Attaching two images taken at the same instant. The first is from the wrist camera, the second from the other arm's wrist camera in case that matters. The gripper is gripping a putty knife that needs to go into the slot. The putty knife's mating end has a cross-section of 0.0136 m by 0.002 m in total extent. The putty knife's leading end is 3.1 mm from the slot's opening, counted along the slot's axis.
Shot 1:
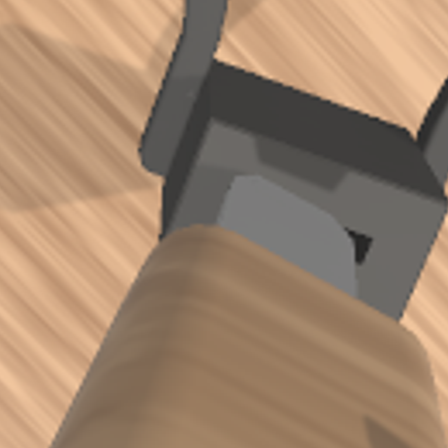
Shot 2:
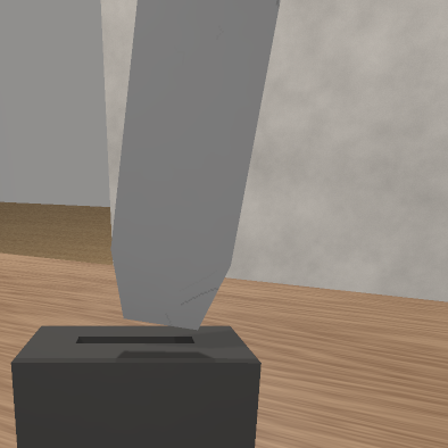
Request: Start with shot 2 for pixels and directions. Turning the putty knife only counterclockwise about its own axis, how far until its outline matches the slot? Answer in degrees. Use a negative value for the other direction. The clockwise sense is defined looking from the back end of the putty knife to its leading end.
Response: 7.7

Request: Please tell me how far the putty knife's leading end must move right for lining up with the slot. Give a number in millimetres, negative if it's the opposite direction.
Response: -3.1

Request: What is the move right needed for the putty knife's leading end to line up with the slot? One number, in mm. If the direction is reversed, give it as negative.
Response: -3.1

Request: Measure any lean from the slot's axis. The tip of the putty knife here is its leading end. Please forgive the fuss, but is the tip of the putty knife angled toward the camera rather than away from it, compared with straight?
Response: No

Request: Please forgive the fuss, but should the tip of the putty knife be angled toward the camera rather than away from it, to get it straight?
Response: Yes

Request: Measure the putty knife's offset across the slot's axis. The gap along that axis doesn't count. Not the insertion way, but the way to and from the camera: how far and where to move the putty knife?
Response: 3.6 mm farther from the camera

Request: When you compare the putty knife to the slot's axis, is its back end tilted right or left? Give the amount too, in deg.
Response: 7.1 degrees right

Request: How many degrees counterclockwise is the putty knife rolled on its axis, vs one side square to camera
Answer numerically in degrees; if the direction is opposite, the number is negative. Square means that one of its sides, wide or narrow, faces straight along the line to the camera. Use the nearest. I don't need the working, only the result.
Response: -2.7
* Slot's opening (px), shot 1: [304, 229]
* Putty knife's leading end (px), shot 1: [292, 198]
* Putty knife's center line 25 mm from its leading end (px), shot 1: [284, 261]
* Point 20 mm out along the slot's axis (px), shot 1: [320, 297]
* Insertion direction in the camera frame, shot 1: [0.01, -0.24, 0.97]
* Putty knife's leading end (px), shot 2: [160, 323]
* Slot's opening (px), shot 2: [135, 339]
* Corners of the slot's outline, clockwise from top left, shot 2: [78, 336], [191, 336], [194, 343], [75, 343]
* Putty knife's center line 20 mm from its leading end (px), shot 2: [186, 143]
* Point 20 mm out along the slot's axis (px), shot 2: [135, 176]
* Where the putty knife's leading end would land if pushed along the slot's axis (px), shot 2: [160, 347]
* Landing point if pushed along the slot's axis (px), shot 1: [290, 190]
